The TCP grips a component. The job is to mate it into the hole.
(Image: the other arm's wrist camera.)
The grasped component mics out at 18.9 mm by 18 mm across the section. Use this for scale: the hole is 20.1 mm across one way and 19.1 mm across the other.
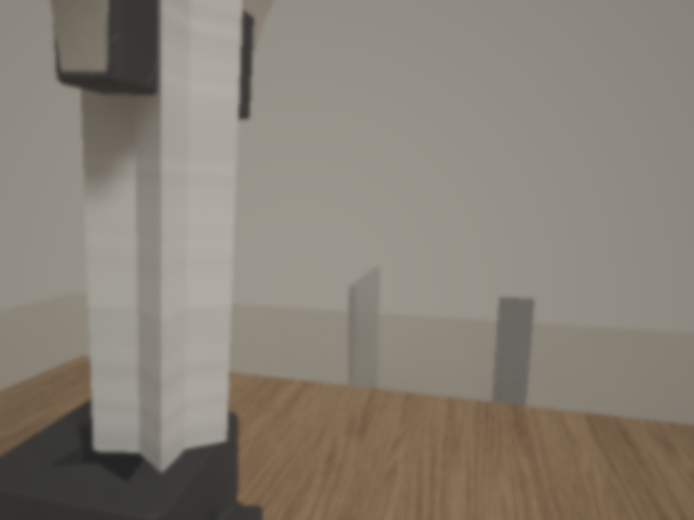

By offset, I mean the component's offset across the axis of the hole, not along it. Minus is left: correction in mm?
-6.0 mm
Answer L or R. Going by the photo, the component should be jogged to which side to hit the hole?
L
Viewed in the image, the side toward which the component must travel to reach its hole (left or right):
Left
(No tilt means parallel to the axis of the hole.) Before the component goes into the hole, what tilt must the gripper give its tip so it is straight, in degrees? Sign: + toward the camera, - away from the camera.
+2°
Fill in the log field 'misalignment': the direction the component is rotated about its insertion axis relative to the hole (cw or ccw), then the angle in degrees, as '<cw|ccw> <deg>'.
cw 9
